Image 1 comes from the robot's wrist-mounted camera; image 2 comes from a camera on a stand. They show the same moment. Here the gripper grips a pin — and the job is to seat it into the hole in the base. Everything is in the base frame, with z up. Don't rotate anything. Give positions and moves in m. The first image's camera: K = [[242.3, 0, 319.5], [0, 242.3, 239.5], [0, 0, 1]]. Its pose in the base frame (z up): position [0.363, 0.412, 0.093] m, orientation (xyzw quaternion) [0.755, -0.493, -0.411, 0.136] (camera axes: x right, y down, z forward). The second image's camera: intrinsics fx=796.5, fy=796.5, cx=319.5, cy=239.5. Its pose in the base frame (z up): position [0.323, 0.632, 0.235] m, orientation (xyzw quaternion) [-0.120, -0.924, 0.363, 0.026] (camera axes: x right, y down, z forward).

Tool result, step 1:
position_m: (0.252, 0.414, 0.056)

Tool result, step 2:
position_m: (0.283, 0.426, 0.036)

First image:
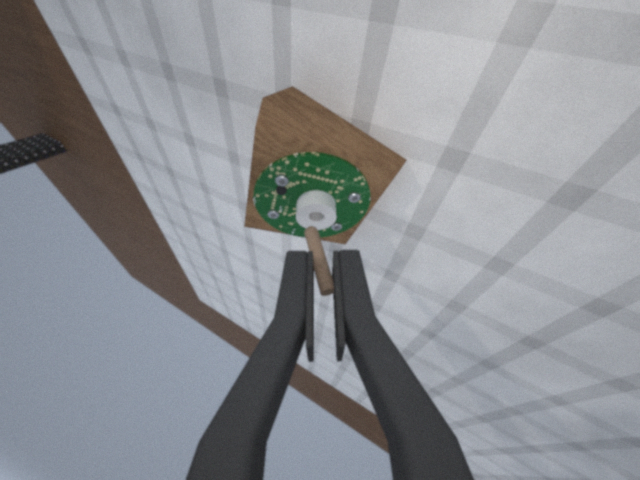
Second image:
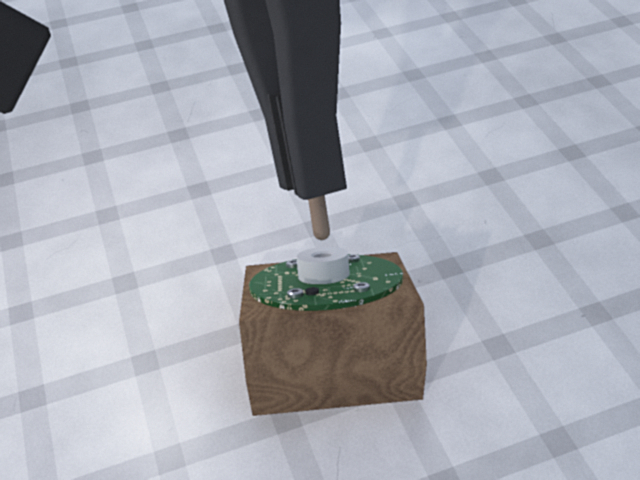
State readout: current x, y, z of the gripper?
(0.283, 0.426, 0.036)
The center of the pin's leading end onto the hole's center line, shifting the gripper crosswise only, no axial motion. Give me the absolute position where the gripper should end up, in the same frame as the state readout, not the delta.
(0.283, 0.424, 0.035)
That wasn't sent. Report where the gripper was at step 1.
(0.252, 0.414, 0.056)
